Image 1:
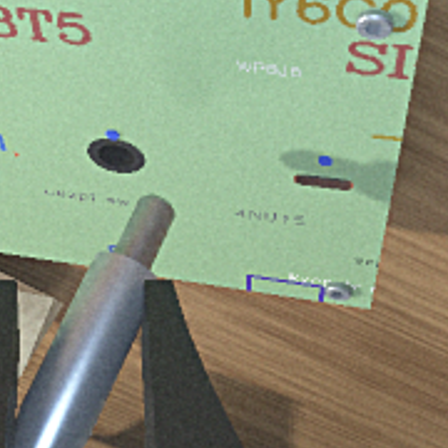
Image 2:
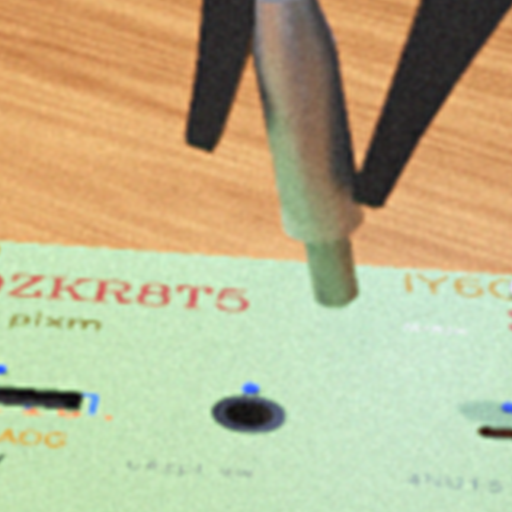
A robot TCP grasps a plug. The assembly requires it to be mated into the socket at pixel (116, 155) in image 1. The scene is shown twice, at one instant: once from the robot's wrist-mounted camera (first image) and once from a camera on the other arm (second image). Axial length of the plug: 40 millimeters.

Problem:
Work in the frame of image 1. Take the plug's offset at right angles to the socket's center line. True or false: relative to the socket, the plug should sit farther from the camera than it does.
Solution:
True
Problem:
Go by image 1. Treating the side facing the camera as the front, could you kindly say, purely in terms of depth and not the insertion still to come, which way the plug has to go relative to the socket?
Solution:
Toward the back
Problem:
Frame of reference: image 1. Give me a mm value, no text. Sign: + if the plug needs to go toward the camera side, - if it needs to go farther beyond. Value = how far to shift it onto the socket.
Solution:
-10
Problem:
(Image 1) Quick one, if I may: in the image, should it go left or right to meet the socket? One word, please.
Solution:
left
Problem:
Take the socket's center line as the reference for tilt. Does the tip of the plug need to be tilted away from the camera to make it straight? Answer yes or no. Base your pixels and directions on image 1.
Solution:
yes
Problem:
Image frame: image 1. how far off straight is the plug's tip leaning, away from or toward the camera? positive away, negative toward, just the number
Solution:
-8°
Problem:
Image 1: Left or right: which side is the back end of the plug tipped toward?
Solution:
Left
